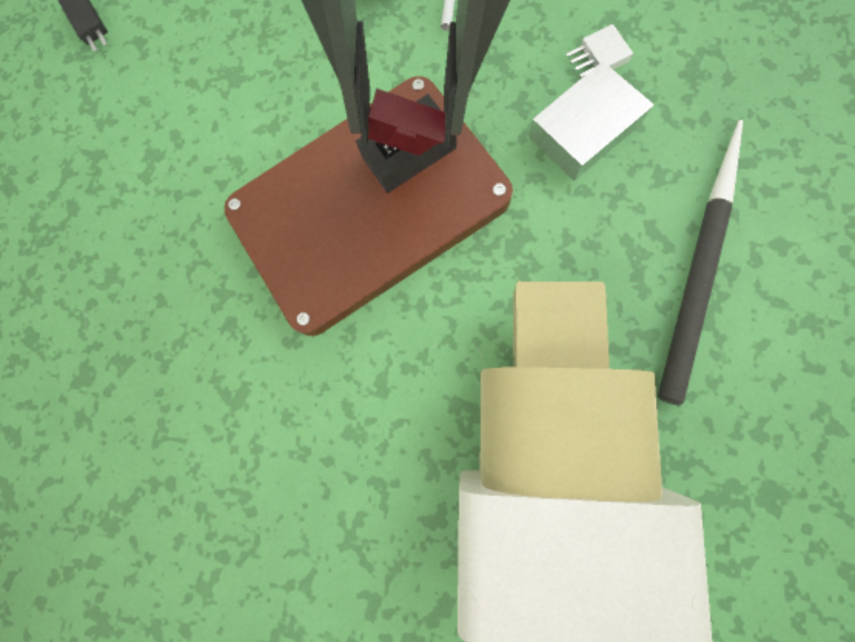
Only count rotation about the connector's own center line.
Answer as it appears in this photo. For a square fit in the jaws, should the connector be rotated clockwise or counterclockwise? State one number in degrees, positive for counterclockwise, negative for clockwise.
+14.9
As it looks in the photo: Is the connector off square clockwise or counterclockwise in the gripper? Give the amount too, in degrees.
clockwise, 14.9°
